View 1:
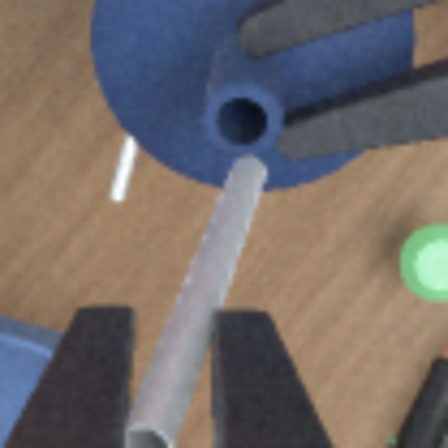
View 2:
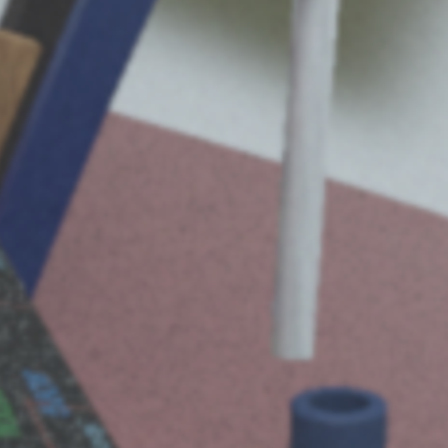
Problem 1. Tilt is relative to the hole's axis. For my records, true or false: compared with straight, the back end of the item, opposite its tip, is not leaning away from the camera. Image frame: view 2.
False
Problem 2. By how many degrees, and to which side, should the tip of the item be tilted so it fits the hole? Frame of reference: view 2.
2.7° to the right
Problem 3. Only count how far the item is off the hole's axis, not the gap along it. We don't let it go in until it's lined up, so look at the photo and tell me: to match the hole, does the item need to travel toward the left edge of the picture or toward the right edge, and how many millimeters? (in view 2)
Toward the right edge, 6 mm
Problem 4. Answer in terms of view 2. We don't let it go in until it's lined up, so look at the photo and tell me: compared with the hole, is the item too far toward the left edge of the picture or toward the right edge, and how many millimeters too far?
Toward the left edge, 6 mm
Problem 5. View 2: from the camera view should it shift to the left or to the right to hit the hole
to the right
